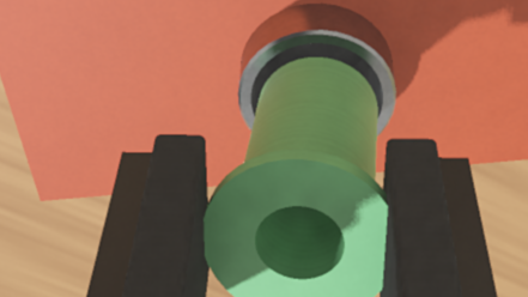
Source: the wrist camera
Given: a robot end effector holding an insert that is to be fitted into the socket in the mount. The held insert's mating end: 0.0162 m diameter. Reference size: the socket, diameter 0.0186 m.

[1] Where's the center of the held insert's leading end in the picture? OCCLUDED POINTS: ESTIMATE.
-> (317, 110)
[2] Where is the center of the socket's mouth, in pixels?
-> (317, 99)
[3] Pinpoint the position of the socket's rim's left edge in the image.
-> (250, 100)
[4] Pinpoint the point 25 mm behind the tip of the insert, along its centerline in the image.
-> (303, 218)
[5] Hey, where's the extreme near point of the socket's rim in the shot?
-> (316, 43)
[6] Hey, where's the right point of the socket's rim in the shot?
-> (383, 99)
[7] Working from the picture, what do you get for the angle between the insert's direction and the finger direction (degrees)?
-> 7 degrees
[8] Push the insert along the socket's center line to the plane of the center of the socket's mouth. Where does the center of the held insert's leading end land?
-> (317, 92)
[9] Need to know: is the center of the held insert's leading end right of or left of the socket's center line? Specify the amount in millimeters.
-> right, 0.1 mm
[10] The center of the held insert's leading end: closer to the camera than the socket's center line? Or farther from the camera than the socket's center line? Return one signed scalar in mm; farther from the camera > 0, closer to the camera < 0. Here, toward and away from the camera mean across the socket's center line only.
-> -1.3
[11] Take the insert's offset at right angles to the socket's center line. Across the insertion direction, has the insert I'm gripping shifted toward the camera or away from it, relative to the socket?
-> It has shifted toward the camera.
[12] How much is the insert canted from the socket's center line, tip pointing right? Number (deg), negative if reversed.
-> 4
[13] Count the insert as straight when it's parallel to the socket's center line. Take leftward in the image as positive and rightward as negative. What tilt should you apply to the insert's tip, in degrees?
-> 4°
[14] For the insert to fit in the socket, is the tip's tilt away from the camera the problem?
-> Yes
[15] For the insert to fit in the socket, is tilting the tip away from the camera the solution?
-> No
